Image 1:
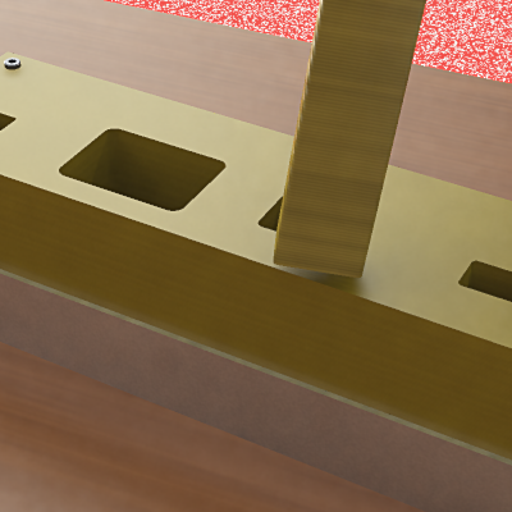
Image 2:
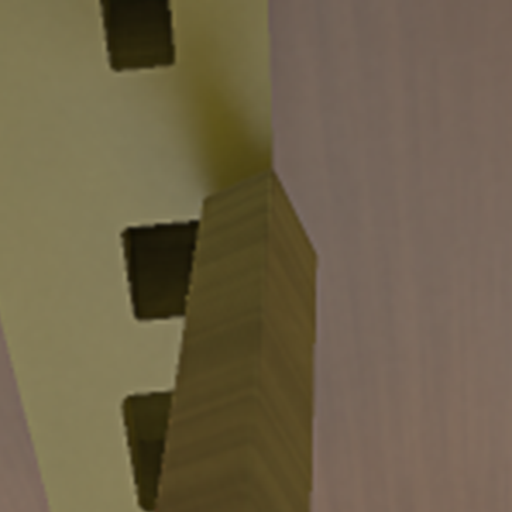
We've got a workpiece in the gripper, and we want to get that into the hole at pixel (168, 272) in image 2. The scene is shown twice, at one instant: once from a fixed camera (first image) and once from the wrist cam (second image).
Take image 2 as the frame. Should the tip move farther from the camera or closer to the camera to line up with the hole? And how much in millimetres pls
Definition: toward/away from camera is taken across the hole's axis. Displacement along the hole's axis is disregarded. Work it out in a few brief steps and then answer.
Image 2: tip at (260, 230), hole at (168, 272)
Image 1: tip at (318, 255), hole at (309, 221)
Let g be the gap along the axis, d the offset away from image 2's camera, and s the offset to the right in image 2
s ≈ 15.8 mm
In image 2 it looks -5.5 mm out along the axis: 0.57 g + 0.82 d - 0.06 s = -5.5
In image 1 it looks -6.5 mm out along the axis: 0.83 g + 0.2 d - 0.52 s = -6.5
Solving: g = 4.1 mm, d = -8.4 mm
So: Farther, 8.4 mm
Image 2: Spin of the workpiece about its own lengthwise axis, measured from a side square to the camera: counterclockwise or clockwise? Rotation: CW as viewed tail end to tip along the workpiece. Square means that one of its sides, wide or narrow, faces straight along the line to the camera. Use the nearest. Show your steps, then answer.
Across its tip, its midline runs from (225, 245) to (297, 214)
Square to the camera, that would run from (221, 226) to (300, 233)
So it's rolled about 30° counterclockwise
So: Counterclockwise
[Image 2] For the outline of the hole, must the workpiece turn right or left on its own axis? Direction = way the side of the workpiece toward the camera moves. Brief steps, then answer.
Across its tip, its midline runs from (225, 245) to (297, 214)
Matched to the hole, that would run from (221, 231) to (300, 229)
So it's rolled about 23° left
So: Right
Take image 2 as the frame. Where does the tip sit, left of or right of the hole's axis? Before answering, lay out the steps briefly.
Tip at (260, 230), hole at (168, 272)
Gap along the axis ≈ 4.2 mm
Pushed straight in, it lands at (258, 215)
Its miss has a component of 96.6 px right
Scale that way ≈ 6.13 px/mm
Offset = 96.6 / 6.13 = 15.8 mm
So: Right
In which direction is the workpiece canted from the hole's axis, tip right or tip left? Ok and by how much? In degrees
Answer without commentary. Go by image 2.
Right, 8°
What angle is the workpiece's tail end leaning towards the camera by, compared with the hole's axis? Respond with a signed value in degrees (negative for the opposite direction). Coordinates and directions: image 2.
3
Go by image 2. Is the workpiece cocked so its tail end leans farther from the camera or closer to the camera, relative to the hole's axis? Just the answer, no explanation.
Closer
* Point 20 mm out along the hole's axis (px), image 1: (316, 138)
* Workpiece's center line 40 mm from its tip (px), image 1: (358, 63)
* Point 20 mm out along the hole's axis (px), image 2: (173, 348)
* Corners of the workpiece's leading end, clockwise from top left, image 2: (200, 199), (273, 166), (319, 259), (249, 288)
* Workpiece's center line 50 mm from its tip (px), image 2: (243, 434)
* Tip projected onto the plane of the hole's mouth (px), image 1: (316, 272)
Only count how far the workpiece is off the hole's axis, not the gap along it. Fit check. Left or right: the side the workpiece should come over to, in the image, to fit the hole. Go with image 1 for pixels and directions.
Left
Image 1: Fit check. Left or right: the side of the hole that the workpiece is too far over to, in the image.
Right
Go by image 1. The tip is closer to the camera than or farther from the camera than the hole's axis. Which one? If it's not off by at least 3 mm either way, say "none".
Closer
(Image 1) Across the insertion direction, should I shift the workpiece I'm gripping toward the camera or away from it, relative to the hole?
I should shift it away from the camera.
